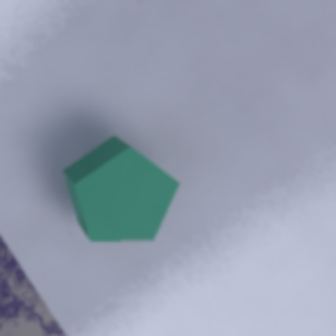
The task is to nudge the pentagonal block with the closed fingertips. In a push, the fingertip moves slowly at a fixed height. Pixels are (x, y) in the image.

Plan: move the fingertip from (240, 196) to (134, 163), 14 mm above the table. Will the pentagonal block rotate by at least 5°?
Yes.
